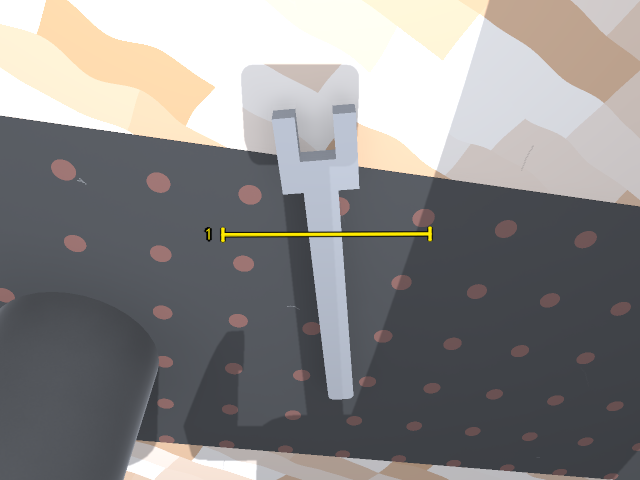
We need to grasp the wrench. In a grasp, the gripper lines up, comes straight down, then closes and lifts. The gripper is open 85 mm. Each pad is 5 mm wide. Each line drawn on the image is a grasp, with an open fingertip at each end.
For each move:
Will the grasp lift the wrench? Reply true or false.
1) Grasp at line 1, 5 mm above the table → true
